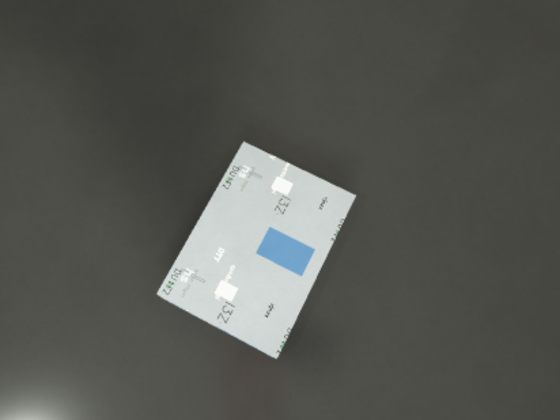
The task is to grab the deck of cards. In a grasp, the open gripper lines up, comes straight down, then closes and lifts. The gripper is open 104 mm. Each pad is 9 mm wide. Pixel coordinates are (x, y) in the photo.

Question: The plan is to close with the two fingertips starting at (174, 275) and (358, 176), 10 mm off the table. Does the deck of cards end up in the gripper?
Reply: No
